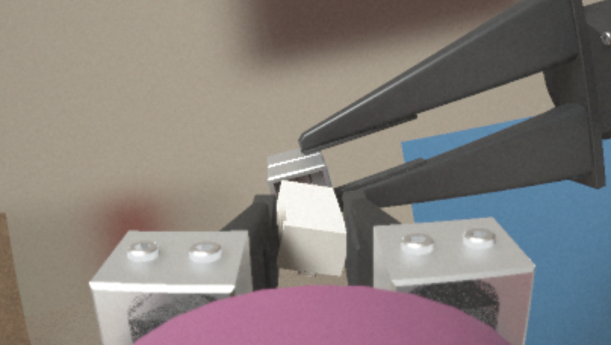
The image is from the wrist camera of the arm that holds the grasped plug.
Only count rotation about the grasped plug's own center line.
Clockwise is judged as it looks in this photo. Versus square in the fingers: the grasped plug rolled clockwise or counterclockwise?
clockwise
